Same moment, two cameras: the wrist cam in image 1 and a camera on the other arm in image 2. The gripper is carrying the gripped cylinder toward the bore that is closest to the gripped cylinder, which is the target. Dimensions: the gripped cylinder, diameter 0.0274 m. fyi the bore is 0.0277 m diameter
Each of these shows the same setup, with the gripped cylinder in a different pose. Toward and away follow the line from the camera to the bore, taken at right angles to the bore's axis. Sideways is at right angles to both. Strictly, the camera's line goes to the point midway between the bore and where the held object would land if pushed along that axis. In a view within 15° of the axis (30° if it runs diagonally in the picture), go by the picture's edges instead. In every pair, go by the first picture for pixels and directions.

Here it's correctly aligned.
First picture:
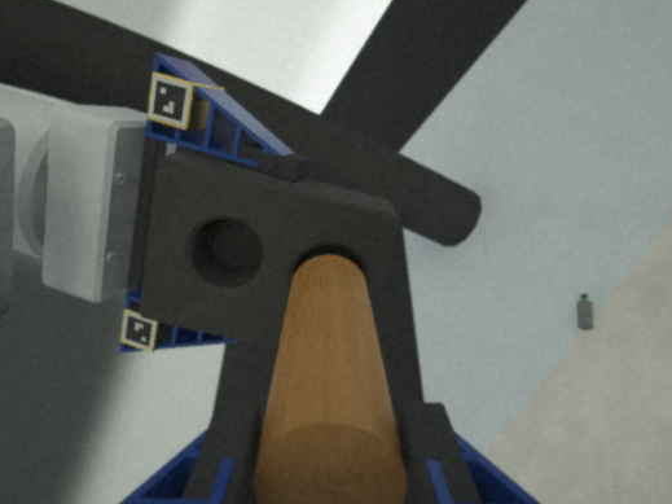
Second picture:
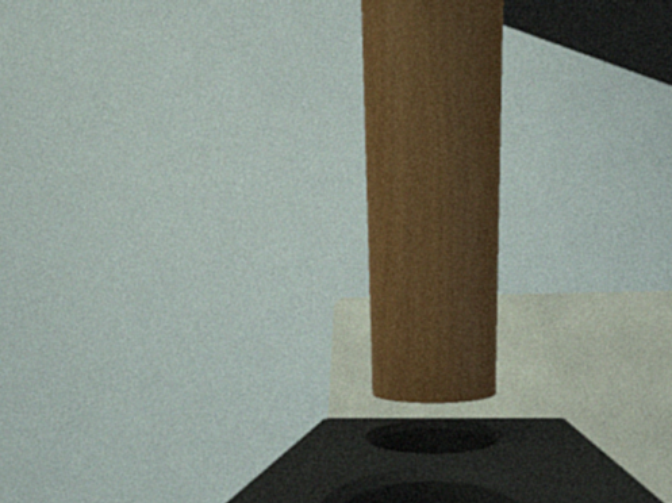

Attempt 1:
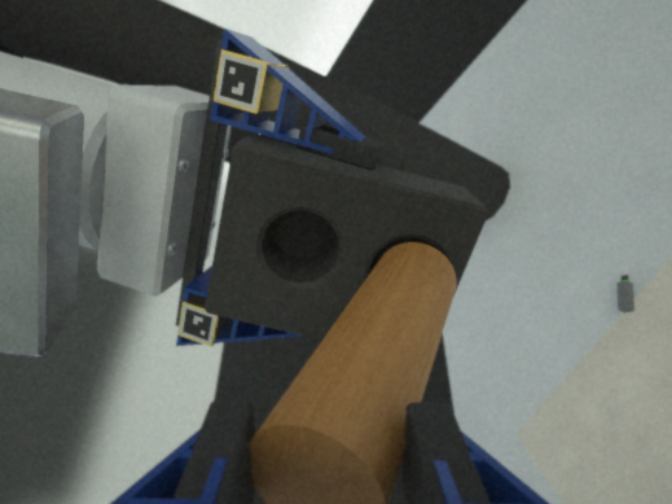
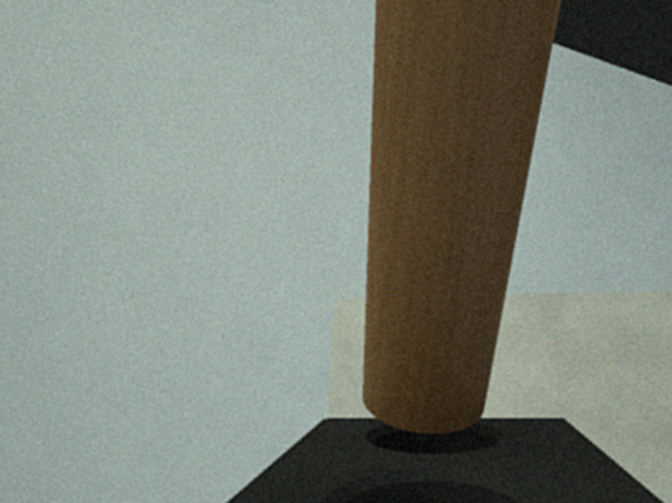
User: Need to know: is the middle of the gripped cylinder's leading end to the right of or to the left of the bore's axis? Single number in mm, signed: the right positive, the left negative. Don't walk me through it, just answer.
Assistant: 1.7

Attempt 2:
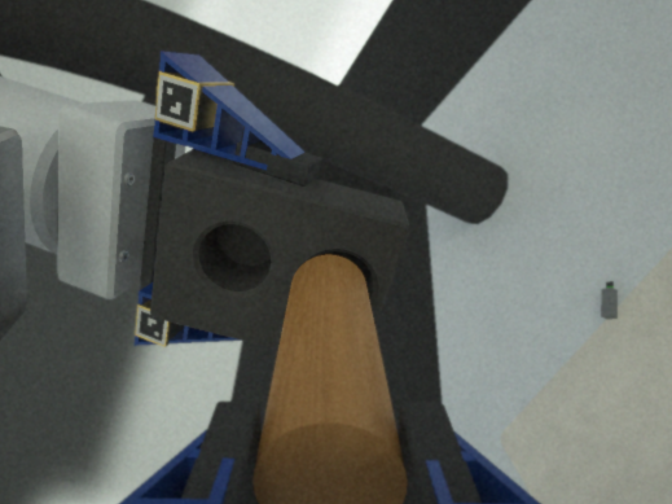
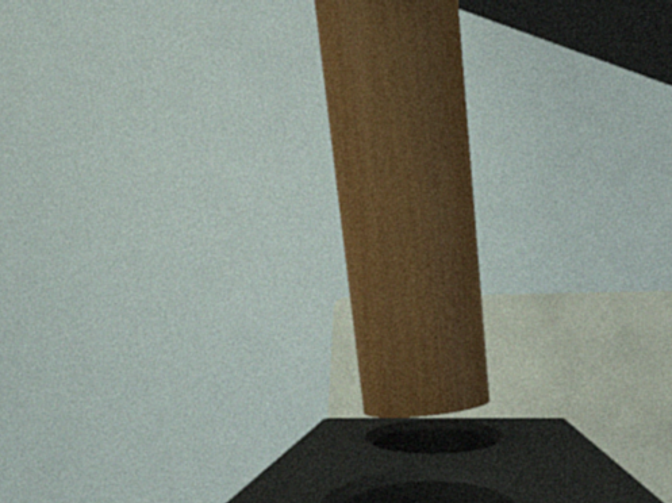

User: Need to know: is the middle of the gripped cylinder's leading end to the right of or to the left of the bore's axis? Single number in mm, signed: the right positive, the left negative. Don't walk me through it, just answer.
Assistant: -2.8

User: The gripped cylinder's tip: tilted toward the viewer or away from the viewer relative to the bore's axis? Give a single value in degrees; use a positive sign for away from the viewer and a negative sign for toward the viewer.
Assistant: 5

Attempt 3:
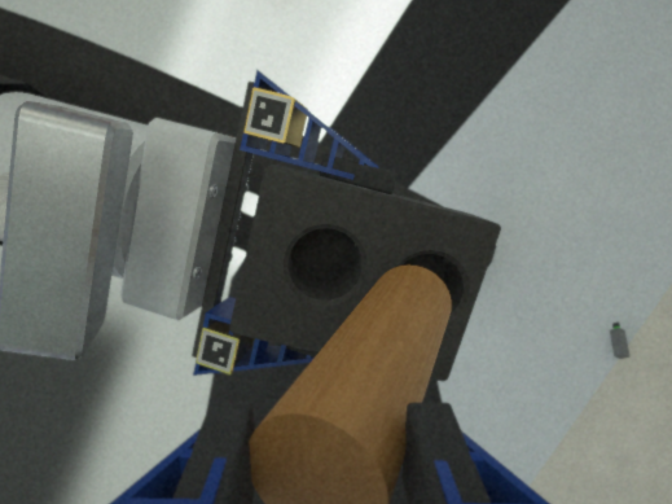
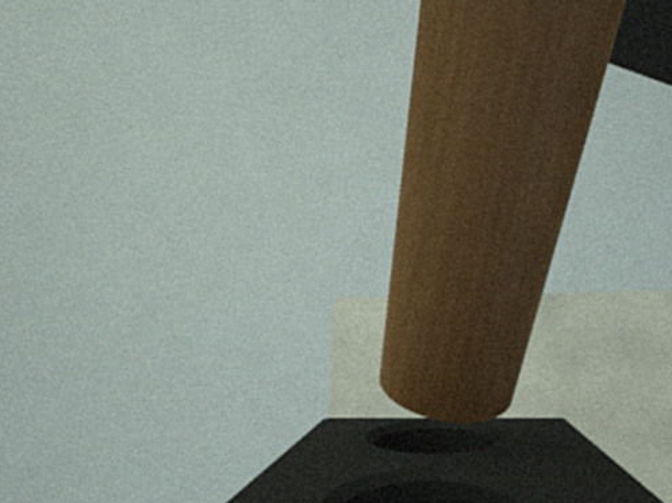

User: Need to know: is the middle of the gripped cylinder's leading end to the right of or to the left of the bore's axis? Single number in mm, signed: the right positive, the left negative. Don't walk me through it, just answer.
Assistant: -9.2

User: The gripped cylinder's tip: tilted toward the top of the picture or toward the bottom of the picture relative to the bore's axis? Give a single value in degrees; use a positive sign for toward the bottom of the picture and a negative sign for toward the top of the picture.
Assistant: -4

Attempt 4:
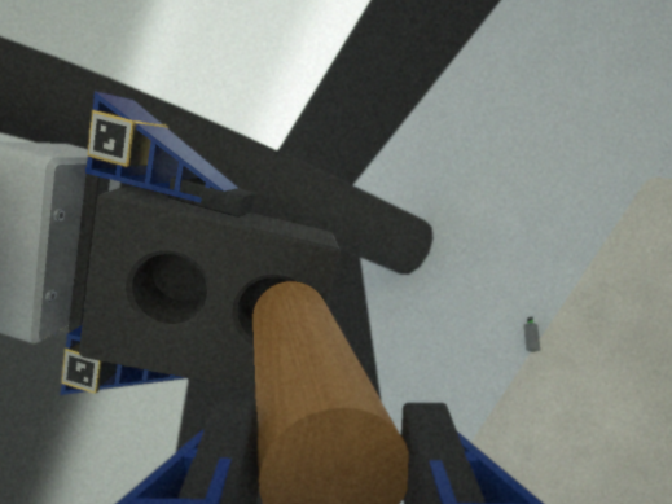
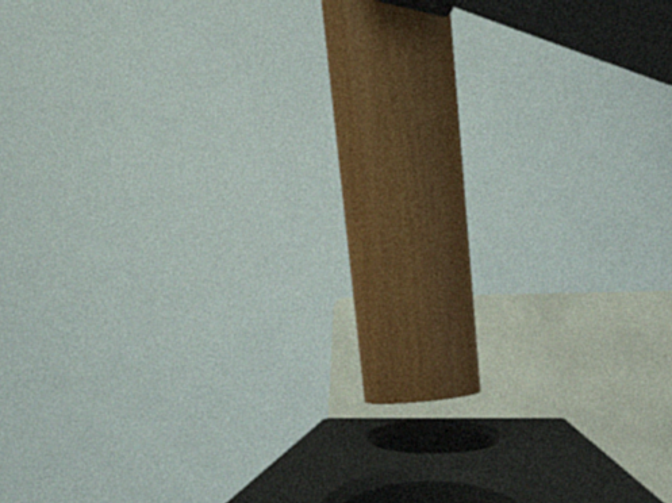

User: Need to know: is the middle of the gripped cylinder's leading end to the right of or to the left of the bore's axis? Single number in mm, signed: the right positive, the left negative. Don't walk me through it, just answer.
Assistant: 6.4

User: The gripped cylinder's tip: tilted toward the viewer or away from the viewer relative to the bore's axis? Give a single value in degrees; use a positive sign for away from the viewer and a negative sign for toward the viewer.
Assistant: 4
